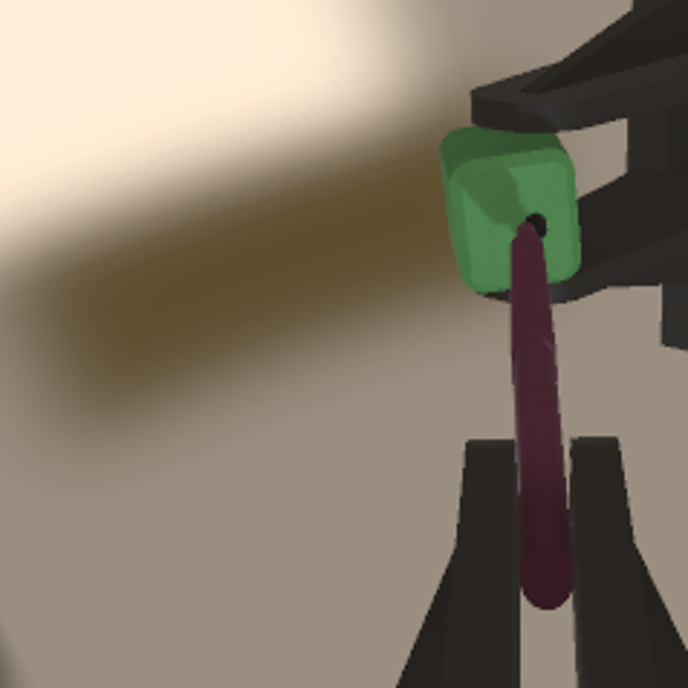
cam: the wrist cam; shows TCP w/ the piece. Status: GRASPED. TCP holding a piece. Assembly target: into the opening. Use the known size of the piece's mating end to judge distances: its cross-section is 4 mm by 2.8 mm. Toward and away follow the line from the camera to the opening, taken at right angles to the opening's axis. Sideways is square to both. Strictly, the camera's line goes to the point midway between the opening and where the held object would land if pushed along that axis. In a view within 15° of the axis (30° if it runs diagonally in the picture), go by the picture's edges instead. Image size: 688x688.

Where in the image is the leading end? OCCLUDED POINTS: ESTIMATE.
(525, 234)
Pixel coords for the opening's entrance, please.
(535, 227)
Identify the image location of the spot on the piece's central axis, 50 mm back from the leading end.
(539, 446)
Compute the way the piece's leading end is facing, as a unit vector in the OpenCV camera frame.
[-0.02, -0.42, 0.91]
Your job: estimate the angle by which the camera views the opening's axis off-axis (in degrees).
25°
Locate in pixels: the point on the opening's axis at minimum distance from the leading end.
(537, 232)
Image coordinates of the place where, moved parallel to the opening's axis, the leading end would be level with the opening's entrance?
(523, 229)
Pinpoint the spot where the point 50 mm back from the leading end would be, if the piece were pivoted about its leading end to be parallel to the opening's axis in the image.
(605, 419)
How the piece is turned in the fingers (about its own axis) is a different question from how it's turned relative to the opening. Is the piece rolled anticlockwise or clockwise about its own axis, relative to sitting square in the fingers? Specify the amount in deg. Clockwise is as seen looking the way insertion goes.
Unclear from this view: probably between 23° clockwise and 5° anticlockwise. A closer look or another angle would help.
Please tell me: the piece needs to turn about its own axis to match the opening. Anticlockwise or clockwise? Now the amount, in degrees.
Can't tell exactly from this view: probably between 19° clockwise and 9° anticlockwise. I'd look again from closer, or from another side.
